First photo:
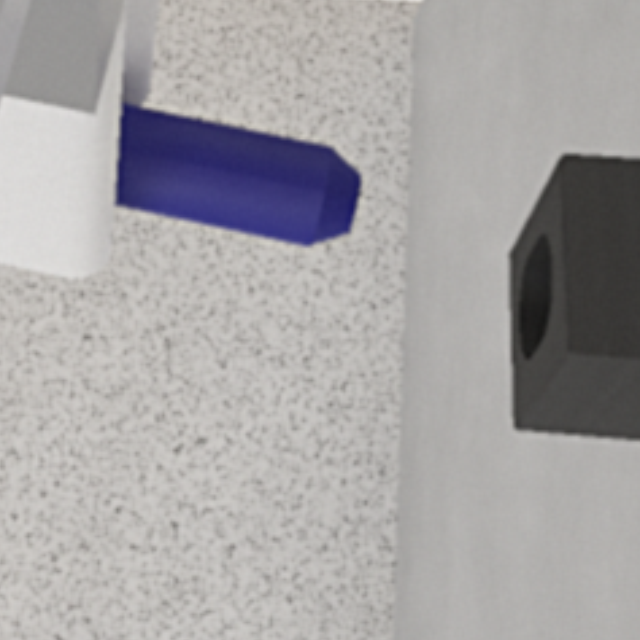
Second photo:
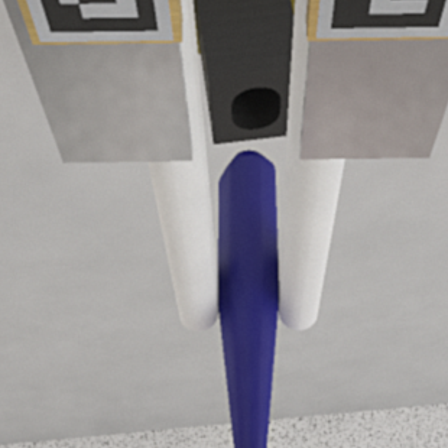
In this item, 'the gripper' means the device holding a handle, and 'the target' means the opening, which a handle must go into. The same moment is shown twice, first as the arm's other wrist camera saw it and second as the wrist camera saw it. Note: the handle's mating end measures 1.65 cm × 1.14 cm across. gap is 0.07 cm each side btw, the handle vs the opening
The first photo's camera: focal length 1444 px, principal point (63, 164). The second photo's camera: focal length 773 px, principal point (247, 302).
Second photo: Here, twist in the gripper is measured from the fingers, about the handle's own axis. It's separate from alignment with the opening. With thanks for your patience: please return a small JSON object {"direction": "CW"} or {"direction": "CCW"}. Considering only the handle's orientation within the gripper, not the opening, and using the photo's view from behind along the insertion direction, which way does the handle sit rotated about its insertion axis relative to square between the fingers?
{"direction": "CW"}
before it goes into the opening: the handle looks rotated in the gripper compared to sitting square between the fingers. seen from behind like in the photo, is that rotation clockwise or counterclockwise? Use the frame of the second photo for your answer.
clockwise
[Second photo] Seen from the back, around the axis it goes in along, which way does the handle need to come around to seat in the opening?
Counterclockwise
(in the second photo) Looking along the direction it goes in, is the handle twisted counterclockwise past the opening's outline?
No.
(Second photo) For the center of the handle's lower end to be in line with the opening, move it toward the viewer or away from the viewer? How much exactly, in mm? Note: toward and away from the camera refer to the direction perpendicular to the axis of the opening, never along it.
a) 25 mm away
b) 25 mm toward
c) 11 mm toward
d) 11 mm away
d
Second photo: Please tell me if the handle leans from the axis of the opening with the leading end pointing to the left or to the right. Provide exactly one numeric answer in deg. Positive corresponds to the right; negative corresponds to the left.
7
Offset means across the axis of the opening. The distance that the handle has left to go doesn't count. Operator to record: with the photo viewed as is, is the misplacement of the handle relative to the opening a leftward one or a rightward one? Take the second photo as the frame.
Leftward
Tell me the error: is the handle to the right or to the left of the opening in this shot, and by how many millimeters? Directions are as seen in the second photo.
To the left, 4 millimeters
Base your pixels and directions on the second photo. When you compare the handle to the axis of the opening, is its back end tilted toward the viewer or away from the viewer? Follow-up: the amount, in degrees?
5° toward
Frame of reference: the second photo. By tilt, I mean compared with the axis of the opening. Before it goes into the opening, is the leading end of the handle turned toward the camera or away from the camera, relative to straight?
away
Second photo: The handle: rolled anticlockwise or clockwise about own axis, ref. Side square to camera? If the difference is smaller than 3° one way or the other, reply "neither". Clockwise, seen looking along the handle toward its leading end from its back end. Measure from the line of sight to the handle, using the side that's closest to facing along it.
clockwise
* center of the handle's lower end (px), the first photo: (353, 204)
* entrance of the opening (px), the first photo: (534, 297)
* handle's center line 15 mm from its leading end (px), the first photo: (222, 176)
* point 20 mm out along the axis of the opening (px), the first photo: (358, 284)
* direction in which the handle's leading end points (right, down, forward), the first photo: [0.97, 0.21, -0.11]
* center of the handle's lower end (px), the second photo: (246, 162)
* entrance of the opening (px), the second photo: (256, 109)
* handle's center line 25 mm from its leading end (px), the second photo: (247, 256)
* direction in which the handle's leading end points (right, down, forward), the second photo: [-0.01, -0.90, 0.43]
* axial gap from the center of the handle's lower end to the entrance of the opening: 22 mm
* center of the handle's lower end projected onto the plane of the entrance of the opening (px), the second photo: (234, 86)
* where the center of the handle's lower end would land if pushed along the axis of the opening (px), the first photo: (553, 218)
